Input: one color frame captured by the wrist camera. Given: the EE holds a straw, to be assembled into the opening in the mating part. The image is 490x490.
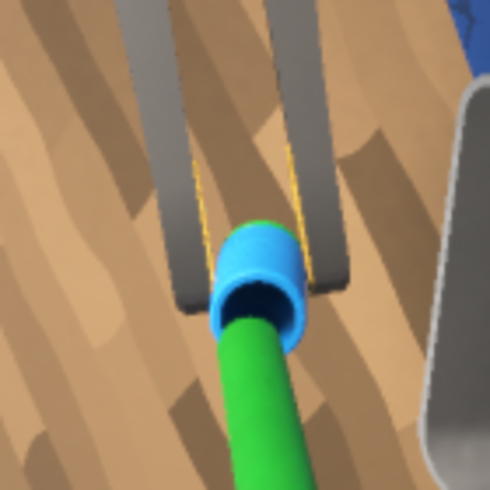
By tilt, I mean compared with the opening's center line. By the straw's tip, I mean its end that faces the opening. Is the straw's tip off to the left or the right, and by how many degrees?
The left, 4°
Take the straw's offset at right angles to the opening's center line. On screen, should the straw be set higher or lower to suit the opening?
lower
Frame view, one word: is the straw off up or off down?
up
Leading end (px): (249, 349)
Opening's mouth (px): (258, 317)
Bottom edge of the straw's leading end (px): (249, 381)
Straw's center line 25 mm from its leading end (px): (260, 403)
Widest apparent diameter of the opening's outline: 77 px
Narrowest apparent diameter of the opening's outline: 74 px
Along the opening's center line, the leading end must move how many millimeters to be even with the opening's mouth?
Can't tell exactly from nearly end-on: roughly 6 to 41 mm. A look from the side would help.
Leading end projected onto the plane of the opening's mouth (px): (253, 300)
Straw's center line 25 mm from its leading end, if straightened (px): (245, 403)
